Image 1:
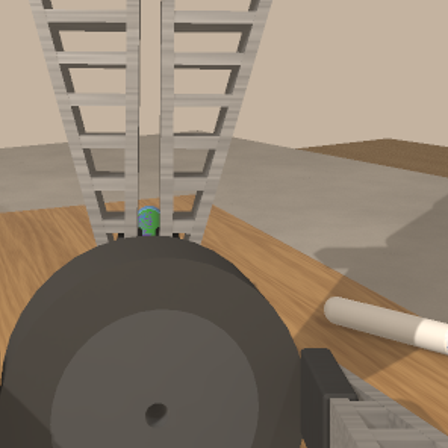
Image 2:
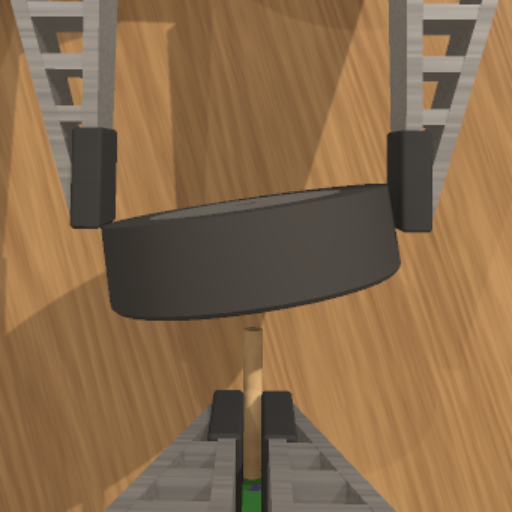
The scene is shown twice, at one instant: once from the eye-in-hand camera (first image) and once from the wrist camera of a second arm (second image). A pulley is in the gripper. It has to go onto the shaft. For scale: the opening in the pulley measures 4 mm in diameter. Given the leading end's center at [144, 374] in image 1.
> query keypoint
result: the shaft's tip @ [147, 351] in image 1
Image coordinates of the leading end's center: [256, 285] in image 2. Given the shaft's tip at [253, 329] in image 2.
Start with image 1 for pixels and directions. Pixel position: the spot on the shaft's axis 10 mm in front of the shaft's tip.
[147, 376]
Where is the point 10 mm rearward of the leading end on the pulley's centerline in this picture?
[153, 402]
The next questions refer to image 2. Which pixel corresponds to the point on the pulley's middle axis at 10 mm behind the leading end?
[248, 228]
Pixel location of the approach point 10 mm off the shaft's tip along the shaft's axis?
[253, 270]
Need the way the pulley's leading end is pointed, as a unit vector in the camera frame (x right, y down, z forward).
[0.14, 0.98, -0.10]
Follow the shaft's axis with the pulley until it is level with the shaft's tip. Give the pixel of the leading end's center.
[255, 328]
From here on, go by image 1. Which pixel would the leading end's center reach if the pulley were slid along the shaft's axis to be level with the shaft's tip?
[144, 356]
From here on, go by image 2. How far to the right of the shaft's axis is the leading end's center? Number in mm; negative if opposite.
0
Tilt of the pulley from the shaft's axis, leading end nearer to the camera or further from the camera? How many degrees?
0 degrees
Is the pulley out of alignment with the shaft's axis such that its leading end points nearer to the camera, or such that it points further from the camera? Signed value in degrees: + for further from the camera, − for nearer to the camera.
0
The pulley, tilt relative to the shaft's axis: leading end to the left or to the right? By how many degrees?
9 degrees right
